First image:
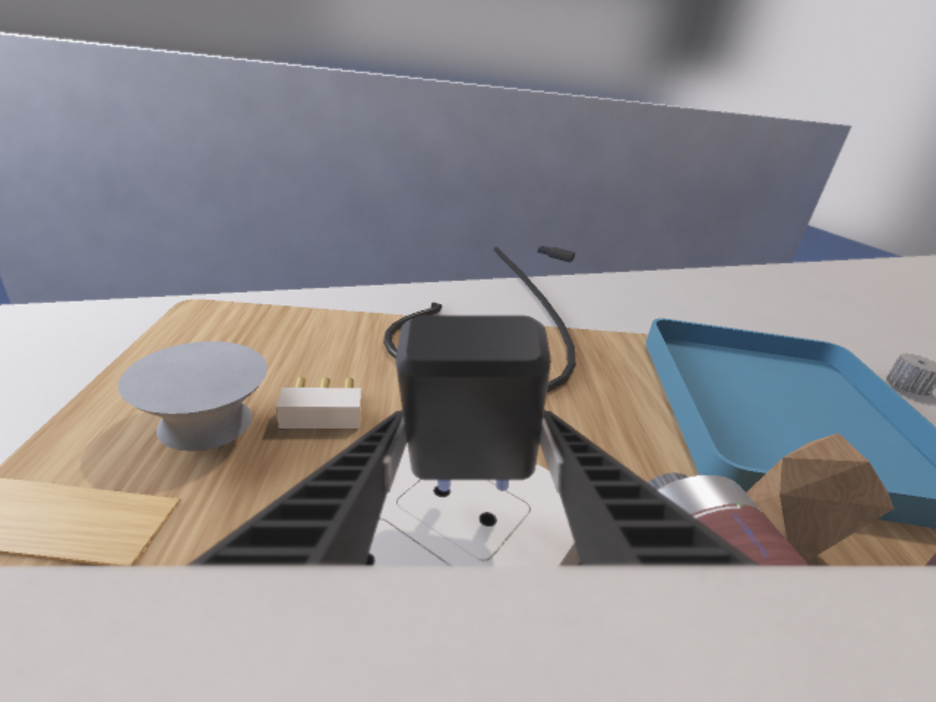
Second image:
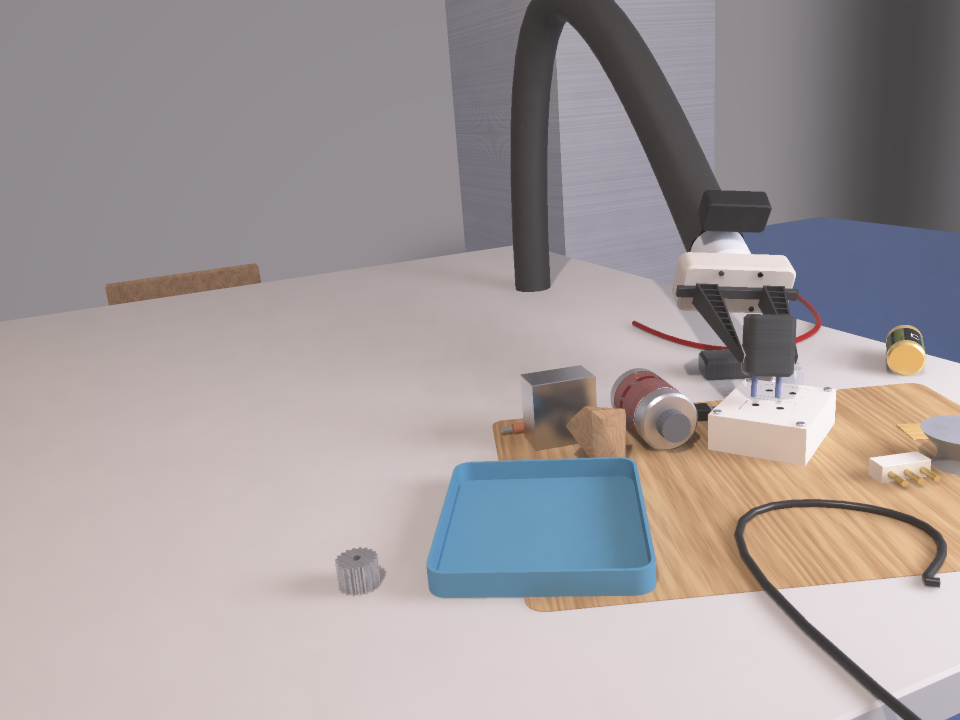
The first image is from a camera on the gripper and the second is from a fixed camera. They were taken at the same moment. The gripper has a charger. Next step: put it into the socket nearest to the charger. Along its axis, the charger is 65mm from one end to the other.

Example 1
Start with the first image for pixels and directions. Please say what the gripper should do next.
Swing the charger's back end 5° right and 14° away from the camera, pivoting on its tip. Roll it 36° clockwise, as seen from its back end. Shift the charger 2 mm left and 1 mm towards the camera. Then guide it straight in.
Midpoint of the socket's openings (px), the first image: [464, 504]
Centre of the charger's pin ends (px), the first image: [473, 486]
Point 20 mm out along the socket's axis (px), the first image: [470, 459]
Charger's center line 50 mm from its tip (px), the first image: [473, 380]
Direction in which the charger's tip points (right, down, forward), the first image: [0.00, 0.73, 0.68]
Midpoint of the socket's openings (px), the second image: [767, 406]
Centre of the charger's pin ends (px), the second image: [765, 397]
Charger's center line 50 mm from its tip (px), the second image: [769, 334]
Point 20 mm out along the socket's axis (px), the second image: [768, 382]
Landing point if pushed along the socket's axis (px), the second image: [765, 407]
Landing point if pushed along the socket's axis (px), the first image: [470, 503]
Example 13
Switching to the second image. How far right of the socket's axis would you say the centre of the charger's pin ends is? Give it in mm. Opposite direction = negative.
-2
